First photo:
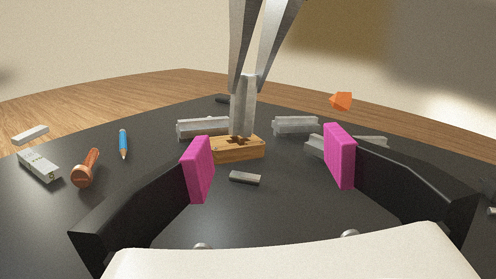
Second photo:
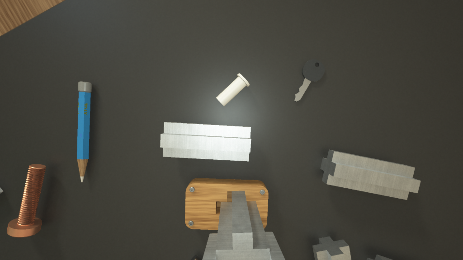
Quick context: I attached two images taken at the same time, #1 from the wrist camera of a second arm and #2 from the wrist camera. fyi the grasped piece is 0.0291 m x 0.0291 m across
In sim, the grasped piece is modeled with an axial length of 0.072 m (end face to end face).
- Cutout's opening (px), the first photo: [238, 140]
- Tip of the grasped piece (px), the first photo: [240, 133]
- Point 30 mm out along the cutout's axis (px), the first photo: [240, 117]
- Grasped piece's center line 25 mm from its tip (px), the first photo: [242, 113]
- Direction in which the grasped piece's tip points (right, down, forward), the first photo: [-0.09, 0.93, 0.37]
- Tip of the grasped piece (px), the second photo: [238, 207]
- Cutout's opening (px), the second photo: [232, 208]
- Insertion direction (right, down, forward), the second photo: [-0.02, -0.06, 1.00]
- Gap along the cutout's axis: 8 mm
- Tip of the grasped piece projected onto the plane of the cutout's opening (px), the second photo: [238, 204]
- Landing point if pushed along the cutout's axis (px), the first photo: [240, 139]
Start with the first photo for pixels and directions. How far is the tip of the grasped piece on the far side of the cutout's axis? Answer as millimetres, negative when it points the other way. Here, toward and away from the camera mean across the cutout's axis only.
5
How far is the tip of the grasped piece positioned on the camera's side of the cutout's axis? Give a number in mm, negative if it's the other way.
-5
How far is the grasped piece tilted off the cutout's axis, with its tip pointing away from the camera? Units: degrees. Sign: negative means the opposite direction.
0
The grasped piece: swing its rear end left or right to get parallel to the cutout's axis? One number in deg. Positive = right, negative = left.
0
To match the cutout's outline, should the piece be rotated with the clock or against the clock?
with
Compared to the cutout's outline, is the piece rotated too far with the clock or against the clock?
against
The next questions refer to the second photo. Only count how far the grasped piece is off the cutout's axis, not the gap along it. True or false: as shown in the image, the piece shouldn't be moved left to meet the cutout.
False
